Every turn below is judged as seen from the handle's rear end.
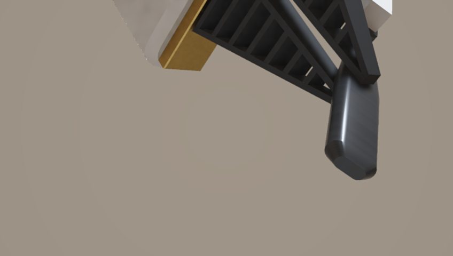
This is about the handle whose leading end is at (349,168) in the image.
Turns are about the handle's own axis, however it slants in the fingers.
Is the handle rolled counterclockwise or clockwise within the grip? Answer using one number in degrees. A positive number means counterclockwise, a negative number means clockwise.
4.7
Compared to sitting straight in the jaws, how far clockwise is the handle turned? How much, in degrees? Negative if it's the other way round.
-4.7
